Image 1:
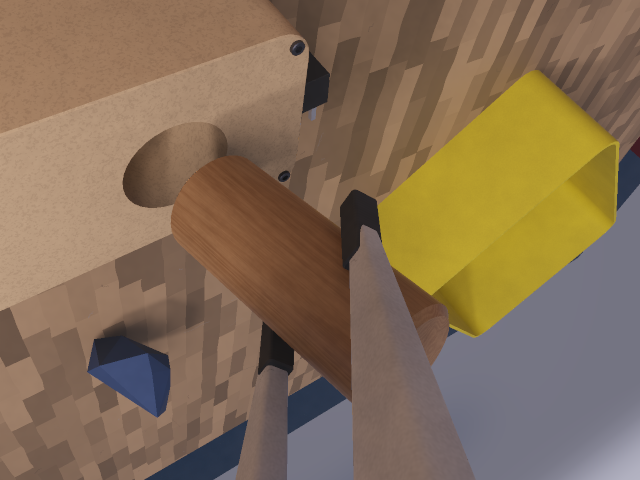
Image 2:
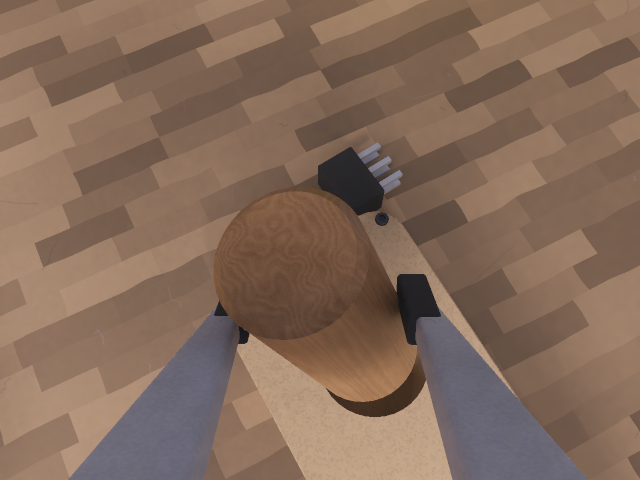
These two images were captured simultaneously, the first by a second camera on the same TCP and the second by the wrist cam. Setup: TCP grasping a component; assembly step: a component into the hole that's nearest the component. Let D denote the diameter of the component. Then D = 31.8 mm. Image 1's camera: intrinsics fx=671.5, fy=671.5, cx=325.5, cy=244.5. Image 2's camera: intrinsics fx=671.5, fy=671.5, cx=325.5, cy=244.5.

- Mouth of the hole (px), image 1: (177, 166)
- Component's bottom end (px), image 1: (213, 200)
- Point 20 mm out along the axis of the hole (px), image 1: (209, 212)
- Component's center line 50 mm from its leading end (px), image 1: (330, 298)
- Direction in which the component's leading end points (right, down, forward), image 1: [-0.68, -0.53, 0.50]
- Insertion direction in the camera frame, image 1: [-0.56, -0.72, 0.40]
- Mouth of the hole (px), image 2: (373, 360)
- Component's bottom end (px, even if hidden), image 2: (364, 348)
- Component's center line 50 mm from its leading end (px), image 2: (321, 298)
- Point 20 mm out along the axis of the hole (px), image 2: (378, 347)
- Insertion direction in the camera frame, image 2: [0.00, 0.36, 0.93]
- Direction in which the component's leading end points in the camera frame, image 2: [0.24, 0.37, 0.90]
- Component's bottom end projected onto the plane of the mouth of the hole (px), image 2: (360, 361)
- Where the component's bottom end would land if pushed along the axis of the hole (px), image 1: (182, 156)
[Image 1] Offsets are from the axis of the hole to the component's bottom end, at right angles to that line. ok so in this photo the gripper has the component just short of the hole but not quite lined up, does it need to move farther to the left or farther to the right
farther to the left
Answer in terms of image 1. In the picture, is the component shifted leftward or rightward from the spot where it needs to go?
It's shifted rightward.
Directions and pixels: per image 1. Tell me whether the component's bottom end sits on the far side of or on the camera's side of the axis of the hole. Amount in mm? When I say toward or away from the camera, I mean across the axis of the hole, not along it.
Camera's side, 2.8 mm
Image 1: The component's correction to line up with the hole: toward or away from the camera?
Away
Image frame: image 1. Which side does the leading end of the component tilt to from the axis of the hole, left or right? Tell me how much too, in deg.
Left, 12°
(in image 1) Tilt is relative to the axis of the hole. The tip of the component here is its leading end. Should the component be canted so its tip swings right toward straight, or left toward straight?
Right
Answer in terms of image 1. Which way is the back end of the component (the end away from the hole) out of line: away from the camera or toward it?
Toward it
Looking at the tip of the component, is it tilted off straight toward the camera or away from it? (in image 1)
Away
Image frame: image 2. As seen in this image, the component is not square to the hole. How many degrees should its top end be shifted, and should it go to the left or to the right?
14 degrees, to the right
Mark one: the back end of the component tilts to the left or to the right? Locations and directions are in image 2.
left
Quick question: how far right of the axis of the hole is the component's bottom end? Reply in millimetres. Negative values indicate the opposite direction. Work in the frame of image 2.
-4.1
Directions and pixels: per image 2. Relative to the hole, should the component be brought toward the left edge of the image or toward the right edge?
It should be brought toward the right edge.
